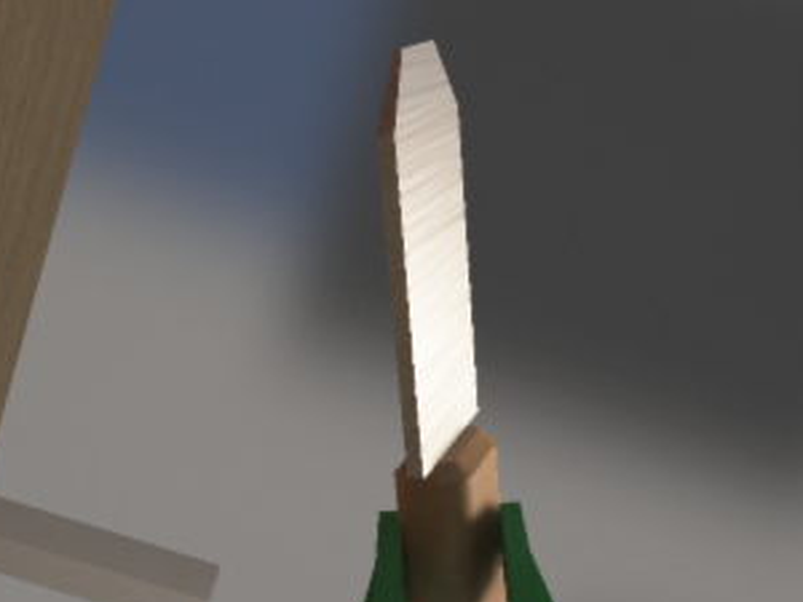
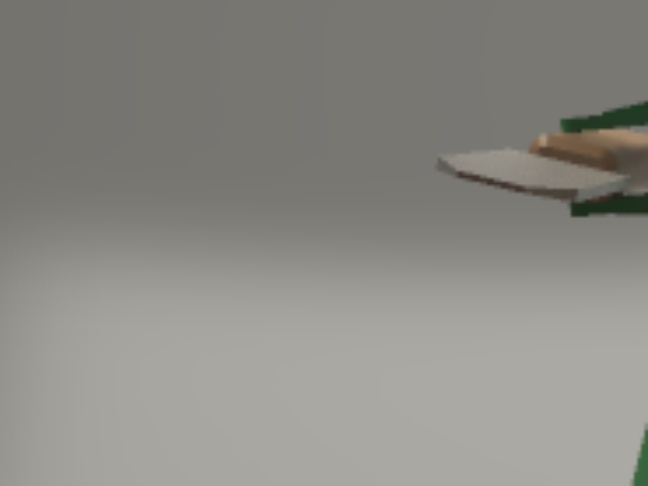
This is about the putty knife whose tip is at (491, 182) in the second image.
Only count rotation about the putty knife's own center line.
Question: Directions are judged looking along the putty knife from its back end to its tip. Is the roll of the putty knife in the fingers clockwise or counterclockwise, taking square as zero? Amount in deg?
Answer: 19 degrees counterclockwise
